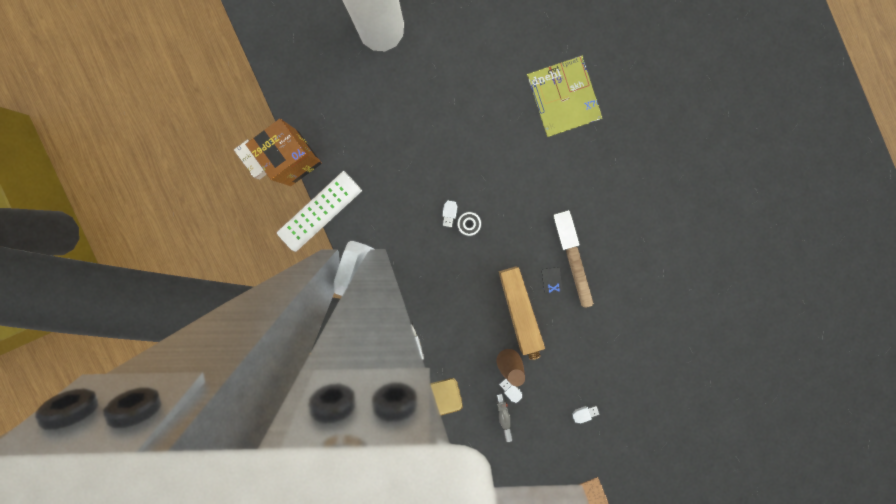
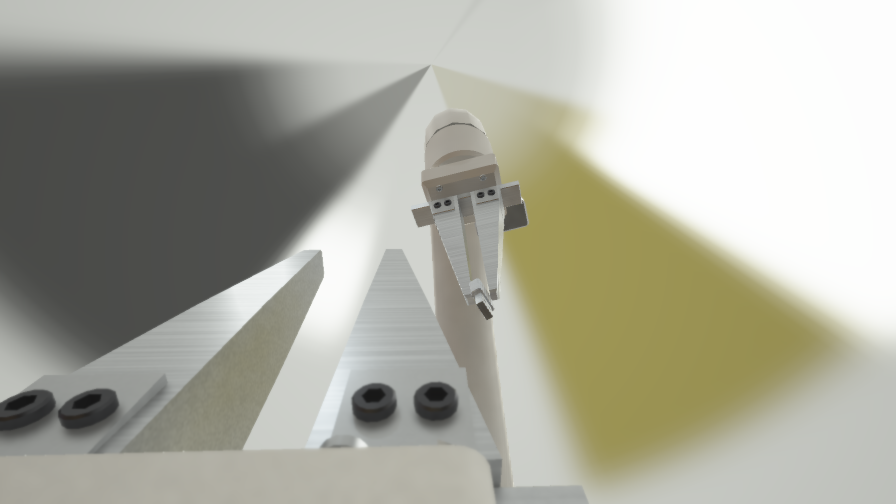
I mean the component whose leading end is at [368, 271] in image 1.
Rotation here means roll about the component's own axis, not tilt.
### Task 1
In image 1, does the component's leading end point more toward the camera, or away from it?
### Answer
away
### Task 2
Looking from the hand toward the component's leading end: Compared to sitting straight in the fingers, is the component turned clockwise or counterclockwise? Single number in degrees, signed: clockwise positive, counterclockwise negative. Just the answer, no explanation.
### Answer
18.0
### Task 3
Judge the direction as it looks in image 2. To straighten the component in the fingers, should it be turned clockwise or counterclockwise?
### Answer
clockwise
